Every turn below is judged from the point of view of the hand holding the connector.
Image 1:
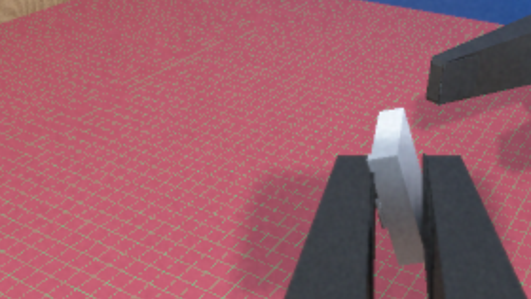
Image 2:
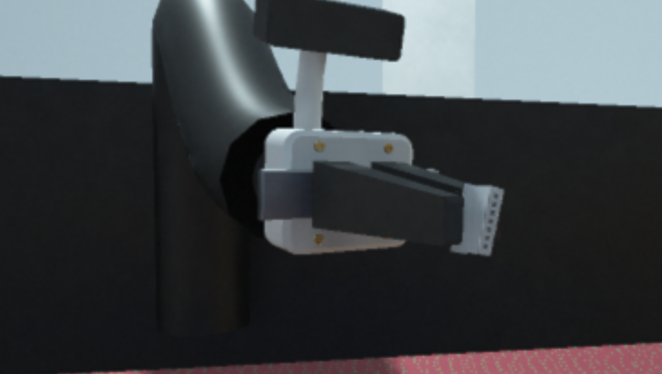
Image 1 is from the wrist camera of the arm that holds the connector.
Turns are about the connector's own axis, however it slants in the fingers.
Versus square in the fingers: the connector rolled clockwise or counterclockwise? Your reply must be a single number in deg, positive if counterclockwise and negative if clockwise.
14
